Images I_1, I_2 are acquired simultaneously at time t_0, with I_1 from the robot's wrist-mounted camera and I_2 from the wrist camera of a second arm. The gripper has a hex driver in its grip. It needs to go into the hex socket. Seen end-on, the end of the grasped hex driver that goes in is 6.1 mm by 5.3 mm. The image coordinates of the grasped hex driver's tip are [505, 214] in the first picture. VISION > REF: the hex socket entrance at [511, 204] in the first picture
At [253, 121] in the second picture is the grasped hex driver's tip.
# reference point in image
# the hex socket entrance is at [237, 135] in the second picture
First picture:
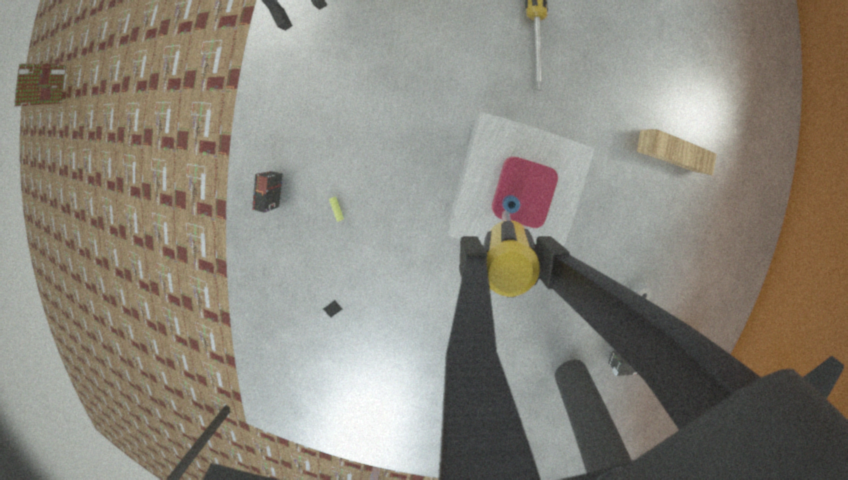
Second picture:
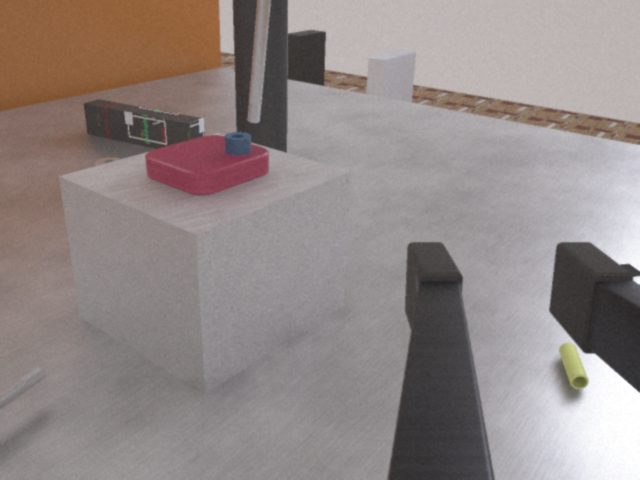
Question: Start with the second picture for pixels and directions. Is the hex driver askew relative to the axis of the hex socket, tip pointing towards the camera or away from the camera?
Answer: Away
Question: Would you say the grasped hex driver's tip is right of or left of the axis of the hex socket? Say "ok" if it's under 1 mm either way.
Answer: Right
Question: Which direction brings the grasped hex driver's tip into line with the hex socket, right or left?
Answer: Left
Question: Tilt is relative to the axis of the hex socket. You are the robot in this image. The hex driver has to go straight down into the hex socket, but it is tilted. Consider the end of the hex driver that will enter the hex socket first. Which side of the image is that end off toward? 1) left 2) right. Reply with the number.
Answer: 1
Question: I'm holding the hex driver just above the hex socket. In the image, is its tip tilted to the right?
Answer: No
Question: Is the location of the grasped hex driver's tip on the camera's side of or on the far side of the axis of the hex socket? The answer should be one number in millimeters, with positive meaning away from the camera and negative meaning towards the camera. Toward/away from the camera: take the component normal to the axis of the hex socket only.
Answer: +2.4
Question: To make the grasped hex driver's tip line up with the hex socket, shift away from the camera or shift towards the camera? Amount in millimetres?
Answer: 2.4 mm towards
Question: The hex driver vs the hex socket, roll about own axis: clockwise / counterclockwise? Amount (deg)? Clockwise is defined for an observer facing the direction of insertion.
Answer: Hard to tell from this view: somewhere between 3° counterclockwise and 34° counterclockwise. I'd look again from closer, or from another side.
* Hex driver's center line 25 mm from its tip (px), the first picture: [506, 220]
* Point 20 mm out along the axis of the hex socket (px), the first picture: [516, 209]
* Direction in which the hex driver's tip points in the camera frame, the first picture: [0.24, -0.23, 0.94]
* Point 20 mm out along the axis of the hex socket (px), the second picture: [236, 96]
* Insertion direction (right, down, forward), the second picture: [-0.03, 0.90, 0.43]
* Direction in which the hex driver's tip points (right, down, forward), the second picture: [-0.13, 0.85, 0.50]
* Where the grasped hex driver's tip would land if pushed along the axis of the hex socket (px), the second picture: [253, 134]
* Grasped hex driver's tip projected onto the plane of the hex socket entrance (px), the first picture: [504, 212]
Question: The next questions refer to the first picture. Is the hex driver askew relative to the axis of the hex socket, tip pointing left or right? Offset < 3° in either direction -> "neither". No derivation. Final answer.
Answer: Right
